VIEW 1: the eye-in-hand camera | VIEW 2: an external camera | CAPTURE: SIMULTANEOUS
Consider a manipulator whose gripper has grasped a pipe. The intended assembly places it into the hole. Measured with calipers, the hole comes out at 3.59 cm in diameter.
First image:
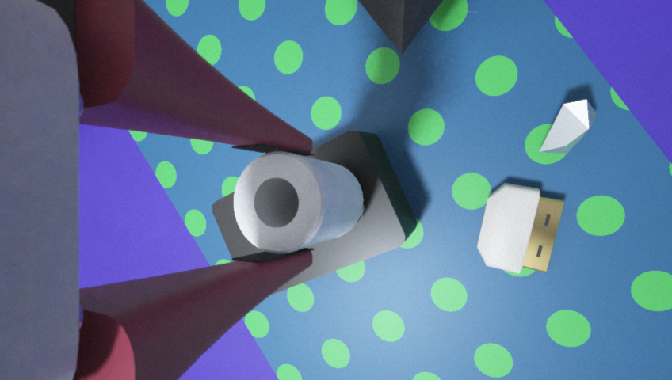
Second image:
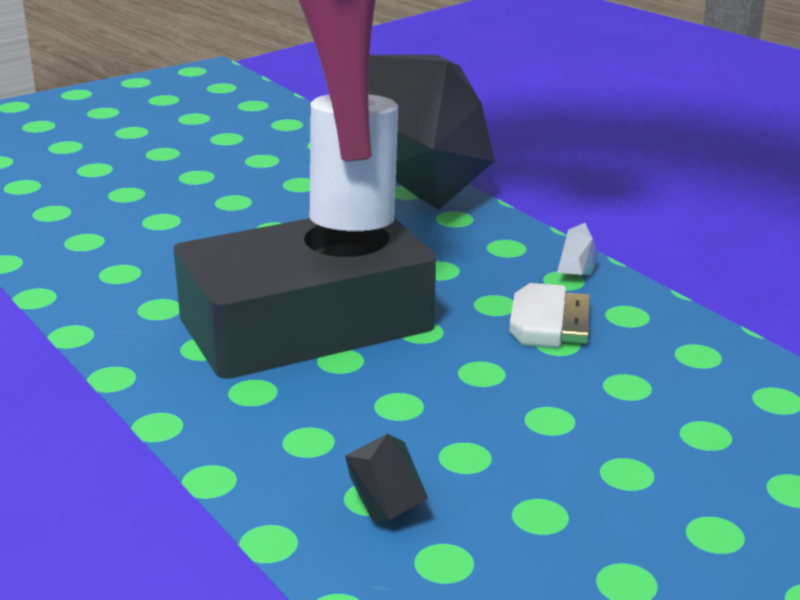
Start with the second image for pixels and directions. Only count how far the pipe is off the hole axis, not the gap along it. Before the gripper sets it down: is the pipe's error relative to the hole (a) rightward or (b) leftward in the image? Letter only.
a
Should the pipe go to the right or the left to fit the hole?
It should go to the left.
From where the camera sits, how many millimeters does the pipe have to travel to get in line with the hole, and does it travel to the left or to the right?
2.3 mm, to the left
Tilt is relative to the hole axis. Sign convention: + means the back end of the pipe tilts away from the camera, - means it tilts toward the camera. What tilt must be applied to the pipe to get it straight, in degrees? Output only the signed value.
-7
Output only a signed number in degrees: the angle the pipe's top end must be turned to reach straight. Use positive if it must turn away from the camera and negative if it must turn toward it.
-7
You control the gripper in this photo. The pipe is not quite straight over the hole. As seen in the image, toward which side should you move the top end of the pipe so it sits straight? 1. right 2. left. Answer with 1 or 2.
2
